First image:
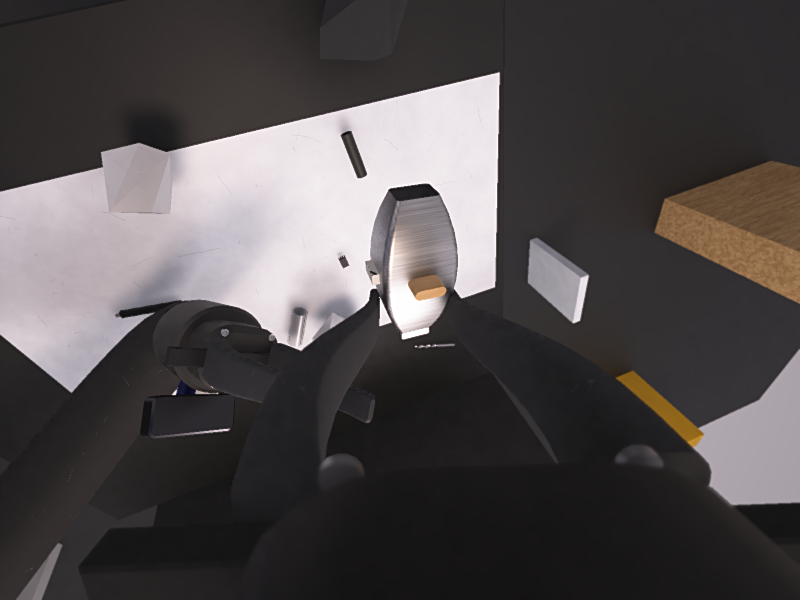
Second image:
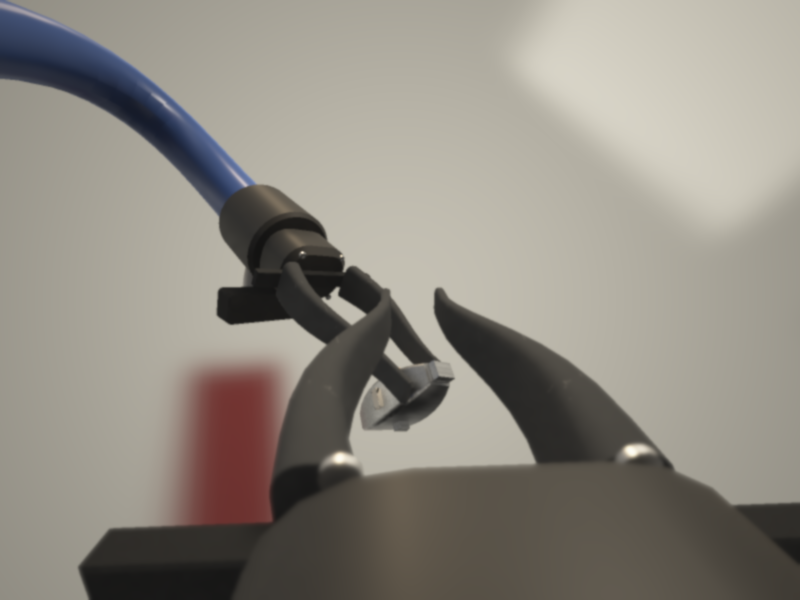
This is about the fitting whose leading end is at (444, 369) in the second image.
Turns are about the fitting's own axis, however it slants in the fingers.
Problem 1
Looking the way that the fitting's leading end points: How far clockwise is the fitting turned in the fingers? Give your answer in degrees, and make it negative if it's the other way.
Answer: -16
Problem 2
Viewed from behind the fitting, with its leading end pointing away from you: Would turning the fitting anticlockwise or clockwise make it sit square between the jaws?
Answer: clockwise
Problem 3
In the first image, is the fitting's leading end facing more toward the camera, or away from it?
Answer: away
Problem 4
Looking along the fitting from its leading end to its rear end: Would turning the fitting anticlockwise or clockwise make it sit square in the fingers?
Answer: anticlockwise
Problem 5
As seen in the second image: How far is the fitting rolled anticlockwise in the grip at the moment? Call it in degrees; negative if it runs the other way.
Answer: -16
